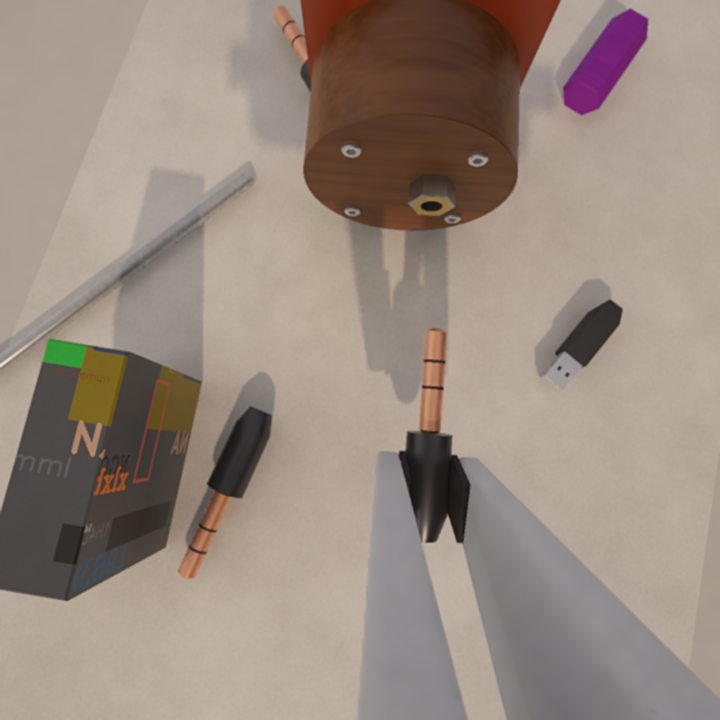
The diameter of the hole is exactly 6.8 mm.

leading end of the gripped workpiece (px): (436, 329)
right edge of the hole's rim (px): (442, 206)
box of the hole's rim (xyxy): [420, 200, 442, 211]
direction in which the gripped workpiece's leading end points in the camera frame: [0.08, -0.99, 0.06]
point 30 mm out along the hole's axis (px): (426, 301)
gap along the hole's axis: 38 mm
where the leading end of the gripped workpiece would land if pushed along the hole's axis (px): (442, 206)
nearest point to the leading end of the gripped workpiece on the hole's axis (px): (425, 328)
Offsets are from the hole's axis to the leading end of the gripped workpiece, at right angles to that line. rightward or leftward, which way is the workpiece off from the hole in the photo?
rightward
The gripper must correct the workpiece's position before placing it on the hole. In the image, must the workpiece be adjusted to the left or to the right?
To the left
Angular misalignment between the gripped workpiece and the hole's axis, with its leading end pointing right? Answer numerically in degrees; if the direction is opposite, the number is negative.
1
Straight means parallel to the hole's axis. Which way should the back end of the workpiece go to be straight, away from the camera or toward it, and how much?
Toward the camera, 6 degrees.
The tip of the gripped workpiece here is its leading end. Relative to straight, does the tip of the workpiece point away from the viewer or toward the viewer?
toward
